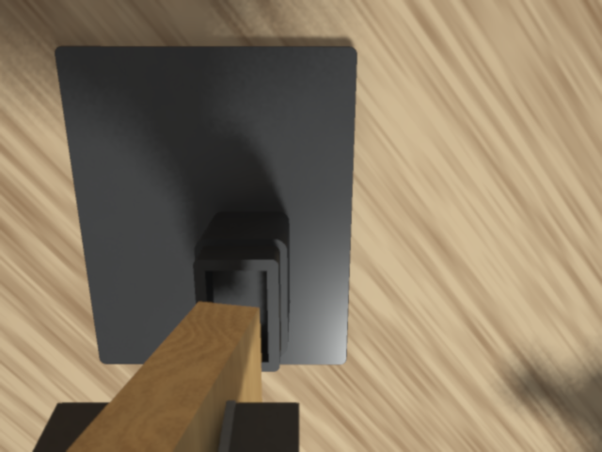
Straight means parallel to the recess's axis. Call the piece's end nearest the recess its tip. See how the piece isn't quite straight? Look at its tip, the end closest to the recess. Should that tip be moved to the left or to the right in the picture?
Left
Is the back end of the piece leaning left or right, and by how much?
Left, 11°
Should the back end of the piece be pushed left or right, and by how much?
Right, 11°
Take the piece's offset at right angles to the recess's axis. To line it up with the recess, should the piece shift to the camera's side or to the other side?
the camera's side
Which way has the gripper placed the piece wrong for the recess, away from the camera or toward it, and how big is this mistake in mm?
Away from the camera, 2.2 mm.
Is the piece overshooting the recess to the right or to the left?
right
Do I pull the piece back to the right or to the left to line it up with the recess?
left
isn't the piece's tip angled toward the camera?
yes
